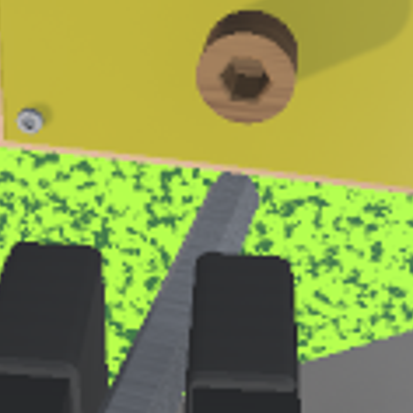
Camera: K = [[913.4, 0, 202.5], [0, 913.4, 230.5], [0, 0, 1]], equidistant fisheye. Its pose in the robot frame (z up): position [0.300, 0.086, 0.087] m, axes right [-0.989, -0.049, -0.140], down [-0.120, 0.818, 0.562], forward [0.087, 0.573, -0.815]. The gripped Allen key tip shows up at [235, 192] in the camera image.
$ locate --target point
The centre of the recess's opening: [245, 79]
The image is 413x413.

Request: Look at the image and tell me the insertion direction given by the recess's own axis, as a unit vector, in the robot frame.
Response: [0.00, 0.00, -1.00]
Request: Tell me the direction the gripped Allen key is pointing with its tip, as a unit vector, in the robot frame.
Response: [-0.11, 0.03, -0.99]
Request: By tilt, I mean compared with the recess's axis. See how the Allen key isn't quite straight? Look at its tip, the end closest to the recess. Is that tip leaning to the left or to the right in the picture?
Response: Right
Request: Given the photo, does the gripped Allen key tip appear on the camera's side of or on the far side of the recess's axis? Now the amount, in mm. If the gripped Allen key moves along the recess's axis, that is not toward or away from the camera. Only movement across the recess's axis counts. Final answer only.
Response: Far side, 8.0 mm
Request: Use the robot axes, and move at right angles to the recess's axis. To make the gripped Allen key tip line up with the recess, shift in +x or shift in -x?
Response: +x
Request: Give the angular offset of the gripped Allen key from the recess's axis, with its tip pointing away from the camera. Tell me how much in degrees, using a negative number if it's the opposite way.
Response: 1
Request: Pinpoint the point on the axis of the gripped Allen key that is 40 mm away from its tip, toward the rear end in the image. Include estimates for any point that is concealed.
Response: [148, 386]
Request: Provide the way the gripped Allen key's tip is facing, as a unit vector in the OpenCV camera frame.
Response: [0.25, -0.52, 0.81]
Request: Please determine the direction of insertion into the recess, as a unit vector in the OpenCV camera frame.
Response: [0.14, -0.56, 0.81]
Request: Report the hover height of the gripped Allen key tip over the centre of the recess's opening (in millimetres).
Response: 18.6 mm
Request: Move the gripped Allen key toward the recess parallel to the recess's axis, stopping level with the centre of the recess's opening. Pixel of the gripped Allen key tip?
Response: [248, 128]
